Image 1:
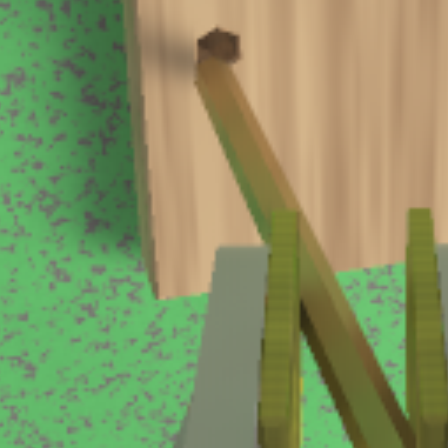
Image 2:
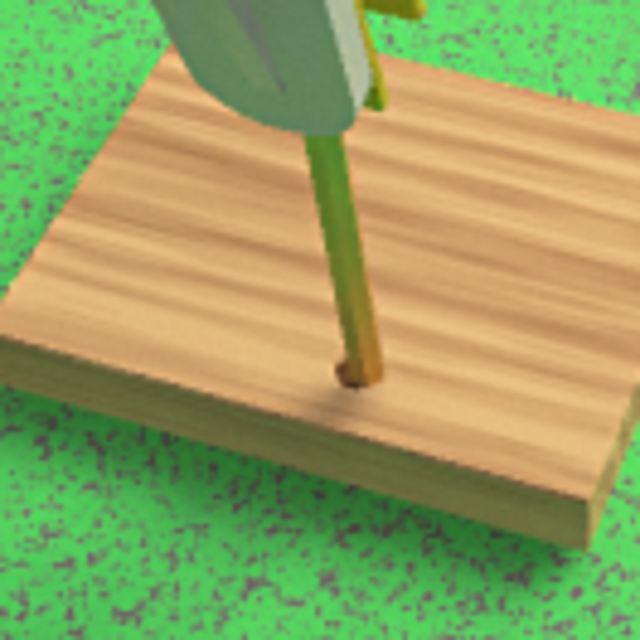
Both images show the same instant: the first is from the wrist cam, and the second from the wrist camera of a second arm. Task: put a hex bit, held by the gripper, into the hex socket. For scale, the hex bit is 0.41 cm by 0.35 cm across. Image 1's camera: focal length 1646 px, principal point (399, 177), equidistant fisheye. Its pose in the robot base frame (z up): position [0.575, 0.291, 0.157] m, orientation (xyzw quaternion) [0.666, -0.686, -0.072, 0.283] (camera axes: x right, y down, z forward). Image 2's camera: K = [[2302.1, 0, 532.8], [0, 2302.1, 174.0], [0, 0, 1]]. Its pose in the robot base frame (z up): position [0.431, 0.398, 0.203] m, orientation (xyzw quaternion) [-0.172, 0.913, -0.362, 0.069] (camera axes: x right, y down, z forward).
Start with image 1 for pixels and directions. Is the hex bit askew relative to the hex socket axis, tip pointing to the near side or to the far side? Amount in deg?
4° to the far side

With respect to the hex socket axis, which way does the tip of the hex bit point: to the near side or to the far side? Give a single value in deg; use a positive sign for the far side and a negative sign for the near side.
+4

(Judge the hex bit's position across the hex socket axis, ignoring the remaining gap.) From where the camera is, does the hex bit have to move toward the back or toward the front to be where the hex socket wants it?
front
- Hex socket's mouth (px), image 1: (217, 49)
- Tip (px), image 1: (212, 74)
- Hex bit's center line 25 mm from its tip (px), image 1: (261, 180)
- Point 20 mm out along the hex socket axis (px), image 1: (261, 140)
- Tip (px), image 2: (368, 374)
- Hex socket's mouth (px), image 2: (354, 370)
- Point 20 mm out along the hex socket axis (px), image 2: (342, 247)
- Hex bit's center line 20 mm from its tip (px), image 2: (345, 250)
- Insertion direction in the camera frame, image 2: [0.00, 0.69, 0.73]
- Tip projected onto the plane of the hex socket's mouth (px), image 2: (369, 381)
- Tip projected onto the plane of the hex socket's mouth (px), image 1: (210, 69)
